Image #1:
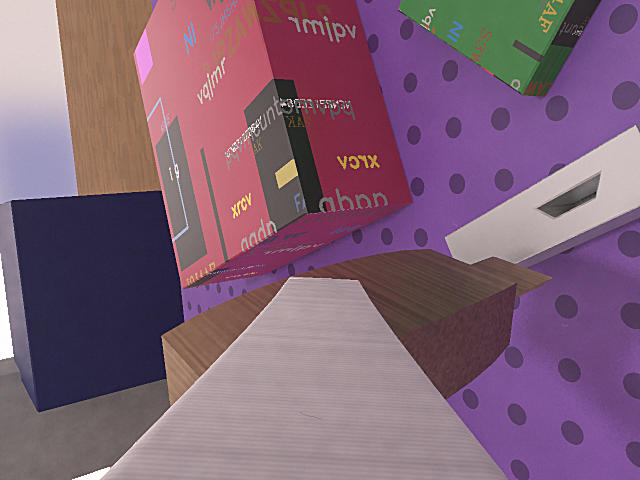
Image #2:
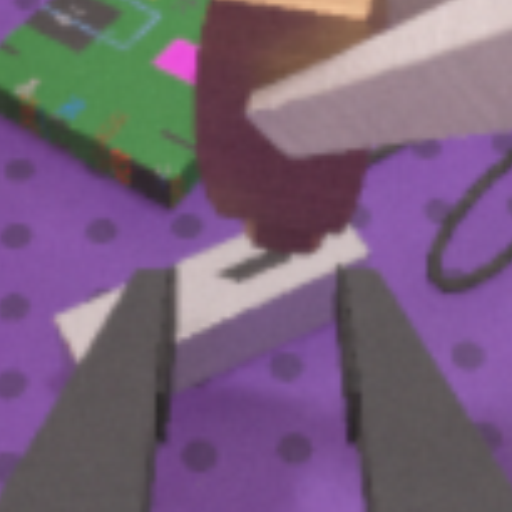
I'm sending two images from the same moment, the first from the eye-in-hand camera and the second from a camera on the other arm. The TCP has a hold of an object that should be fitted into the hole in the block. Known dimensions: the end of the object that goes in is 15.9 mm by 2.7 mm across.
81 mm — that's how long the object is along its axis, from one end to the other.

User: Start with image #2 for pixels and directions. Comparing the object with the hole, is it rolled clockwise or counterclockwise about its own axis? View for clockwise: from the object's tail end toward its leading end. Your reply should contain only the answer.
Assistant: Clockwise
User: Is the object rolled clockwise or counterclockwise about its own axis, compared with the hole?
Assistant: Clockwise
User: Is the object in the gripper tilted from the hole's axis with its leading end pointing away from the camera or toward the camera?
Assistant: Away
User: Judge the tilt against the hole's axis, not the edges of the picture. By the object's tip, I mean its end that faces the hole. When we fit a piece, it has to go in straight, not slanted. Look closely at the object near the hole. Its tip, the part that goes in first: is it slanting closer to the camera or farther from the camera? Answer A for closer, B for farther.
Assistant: B
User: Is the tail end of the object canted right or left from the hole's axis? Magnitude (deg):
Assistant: 0°
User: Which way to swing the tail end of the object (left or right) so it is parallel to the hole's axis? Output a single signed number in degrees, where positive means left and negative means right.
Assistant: 0
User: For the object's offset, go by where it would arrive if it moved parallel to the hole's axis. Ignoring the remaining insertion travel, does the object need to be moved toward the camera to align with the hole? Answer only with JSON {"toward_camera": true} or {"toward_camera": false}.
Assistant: {"toward_camera": false}
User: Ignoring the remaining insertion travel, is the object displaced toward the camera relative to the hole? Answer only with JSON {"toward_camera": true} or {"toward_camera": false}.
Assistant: {"toward_camera": true}
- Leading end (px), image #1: x=521, y=271
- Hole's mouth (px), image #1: x=569, y=199
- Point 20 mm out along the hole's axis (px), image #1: x=522, y=206
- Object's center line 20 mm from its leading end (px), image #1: x=464, y=295
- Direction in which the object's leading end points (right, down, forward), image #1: [0.80, -0.21, 0.55]
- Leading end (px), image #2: x=282, y=246
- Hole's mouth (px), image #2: x=260, y=262
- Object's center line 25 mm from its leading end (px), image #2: x=286, y=177
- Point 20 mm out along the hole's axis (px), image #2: x=260, y=206
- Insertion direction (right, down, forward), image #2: [0.00, 0.63, 0.78]
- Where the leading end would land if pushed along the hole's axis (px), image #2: x=280, y=318
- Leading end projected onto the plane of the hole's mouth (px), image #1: x=583, y=256
